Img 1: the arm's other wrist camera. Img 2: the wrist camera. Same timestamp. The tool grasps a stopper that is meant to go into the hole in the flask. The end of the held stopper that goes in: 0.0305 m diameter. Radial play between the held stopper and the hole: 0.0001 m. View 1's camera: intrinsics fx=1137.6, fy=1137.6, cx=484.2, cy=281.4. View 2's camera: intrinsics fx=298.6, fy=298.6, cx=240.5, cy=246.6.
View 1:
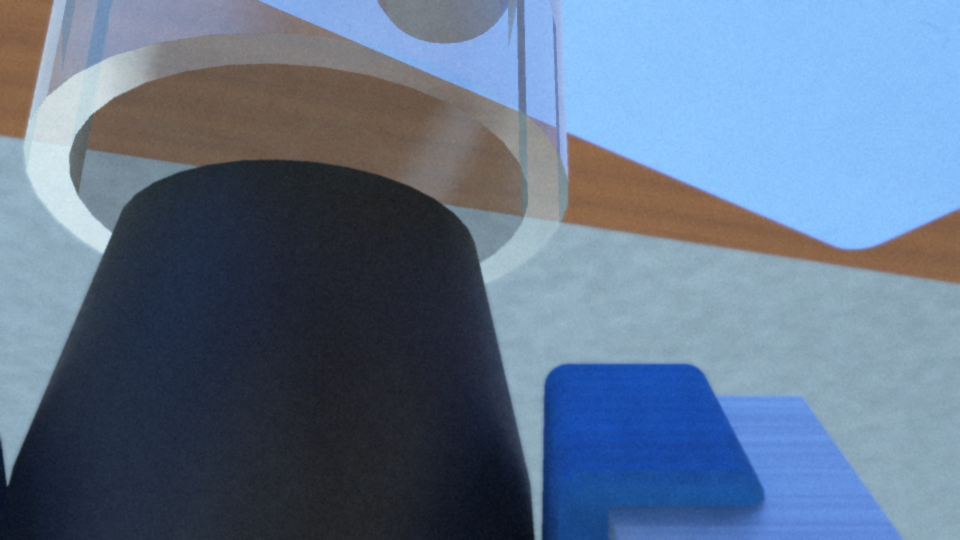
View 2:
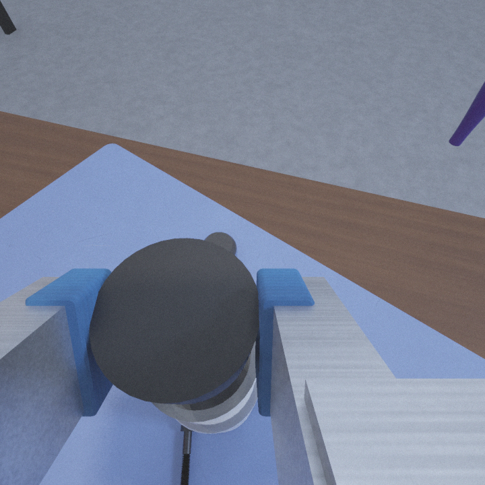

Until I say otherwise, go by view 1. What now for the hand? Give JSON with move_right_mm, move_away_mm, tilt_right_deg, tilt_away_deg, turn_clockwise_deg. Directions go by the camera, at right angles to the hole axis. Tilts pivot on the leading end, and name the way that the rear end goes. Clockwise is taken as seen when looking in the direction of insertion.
{"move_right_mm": 0.0, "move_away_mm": 0.0, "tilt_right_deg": 0, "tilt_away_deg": 0, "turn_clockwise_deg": 0}
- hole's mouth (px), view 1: (304, 200)
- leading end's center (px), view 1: (300, 253)
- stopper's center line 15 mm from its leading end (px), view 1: (282, 471)
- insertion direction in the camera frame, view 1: [0.00, -0.90, 0.44]
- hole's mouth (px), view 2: (199, 351)
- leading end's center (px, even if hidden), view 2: (197, 348)
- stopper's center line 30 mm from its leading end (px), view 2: (179, 313)
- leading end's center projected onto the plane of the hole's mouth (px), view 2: (199, 351)
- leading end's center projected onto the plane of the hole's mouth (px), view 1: (304, 200)
